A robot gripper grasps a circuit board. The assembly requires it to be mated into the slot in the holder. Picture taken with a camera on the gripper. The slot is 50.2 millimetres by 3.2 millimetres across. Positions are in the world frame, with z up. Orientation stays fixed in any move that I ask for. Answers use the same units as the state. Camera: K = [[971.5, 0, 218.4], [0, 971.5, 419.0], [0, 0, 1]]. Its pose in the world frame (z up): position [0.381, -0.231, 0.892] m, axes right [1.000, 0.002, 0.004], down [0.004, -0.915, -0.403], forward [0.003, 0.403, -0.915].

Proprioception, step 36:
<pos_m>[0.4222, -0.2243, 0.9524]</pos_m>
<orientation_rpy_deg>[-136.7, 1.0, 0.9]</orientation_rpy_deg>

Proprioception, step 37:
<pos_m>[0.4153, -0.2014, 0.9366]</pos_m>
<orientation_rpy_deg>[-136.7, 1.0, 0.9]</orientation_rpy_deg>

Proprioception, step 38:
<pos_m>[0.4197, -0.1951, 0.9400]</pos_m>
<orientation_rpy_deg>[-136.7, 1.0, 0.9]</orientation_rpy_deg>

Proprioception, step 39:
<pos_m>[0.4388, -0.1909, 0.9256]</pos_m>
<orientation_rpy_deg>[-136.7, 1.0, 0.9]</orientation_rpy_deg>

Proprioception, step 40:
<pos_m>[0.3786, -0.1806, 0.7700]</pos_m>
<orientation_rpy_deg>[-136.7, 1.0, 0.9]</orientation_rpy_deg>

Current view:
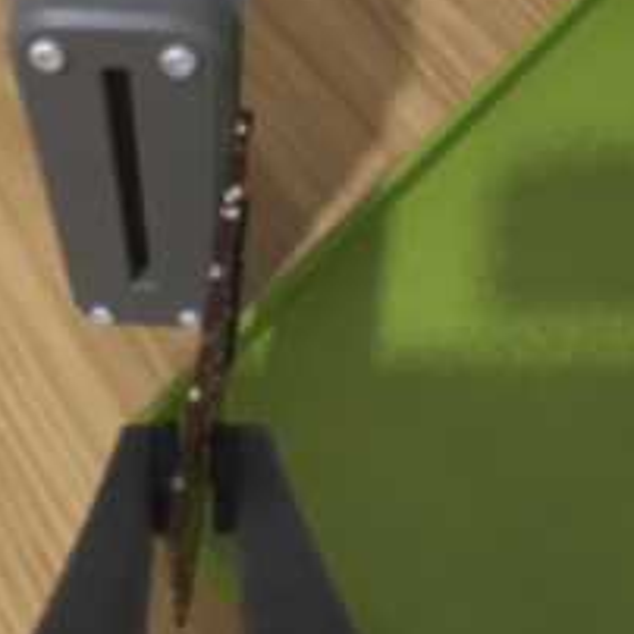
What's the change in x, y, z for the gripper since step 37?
[-0.0367, 0.0208, -0.1666]
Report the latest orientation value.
[-136.7, 1.0, 0.9]
